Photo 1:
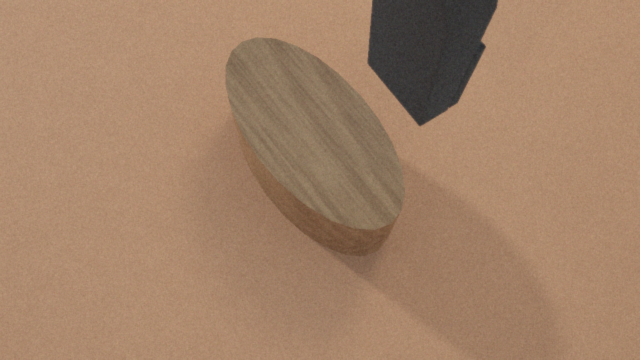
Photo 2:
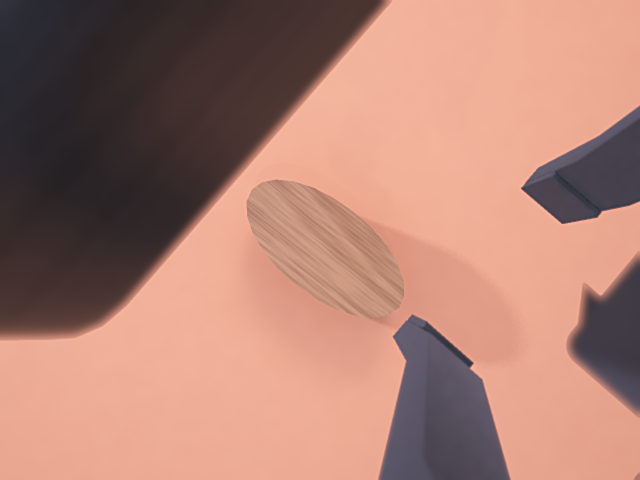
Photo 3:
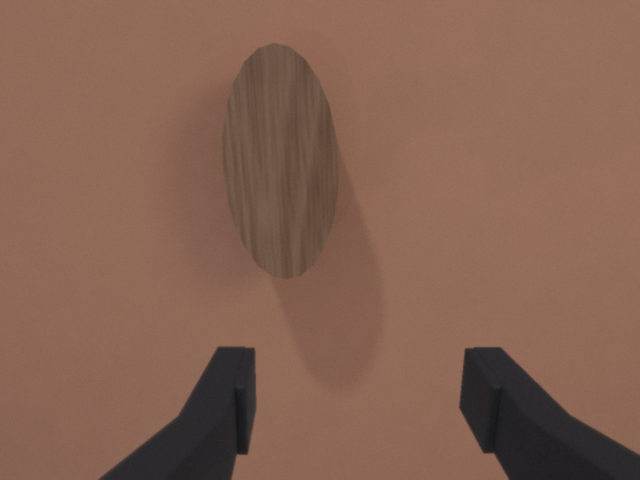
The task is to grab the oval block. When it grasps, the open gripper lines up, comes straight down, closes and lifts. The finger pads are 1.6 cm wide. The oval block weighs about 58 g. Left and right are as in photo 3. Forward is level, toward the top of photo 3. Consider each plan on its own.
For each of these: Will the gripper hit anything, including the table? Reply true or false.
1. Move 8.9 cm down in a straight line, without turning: true
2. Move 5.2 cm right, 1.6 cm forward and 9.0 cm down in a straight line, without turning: false
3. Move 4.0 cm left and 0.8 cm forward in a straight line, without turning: false
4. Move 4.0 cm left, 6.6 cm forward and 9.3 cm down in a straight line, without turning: true
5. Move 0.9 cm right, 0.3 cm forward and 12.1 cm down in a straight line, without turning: true
